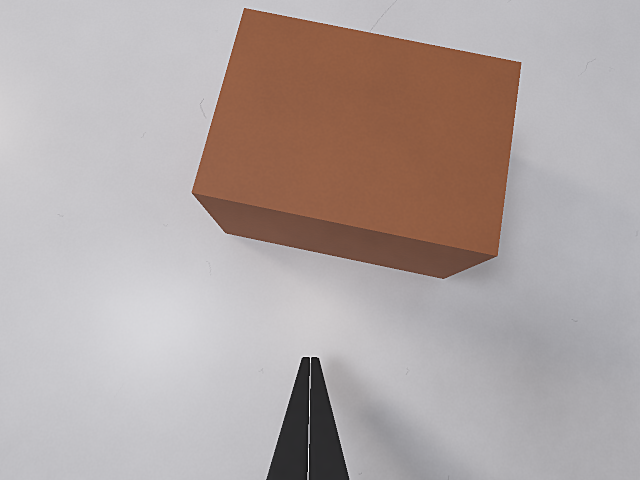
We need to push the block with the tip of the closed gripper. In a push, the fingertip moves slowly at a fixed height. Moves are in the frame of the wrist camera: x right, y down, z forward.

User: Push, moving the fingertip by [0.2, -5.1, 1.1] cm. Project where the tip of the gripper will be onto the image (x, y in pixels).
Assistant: [319, 184]

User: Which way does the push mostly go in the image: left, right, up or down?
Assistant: up

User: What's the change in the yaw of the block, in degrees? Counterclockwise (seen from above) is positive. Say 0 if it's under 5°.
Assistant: -15
